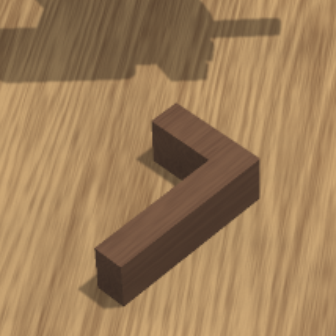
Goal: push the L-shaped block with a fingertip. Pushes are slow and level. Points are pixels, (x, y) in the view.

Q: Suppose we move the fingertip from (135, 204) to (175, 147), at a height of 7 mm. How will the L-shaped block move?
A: It slides, and turns clockwise by about 25° (seen from above).
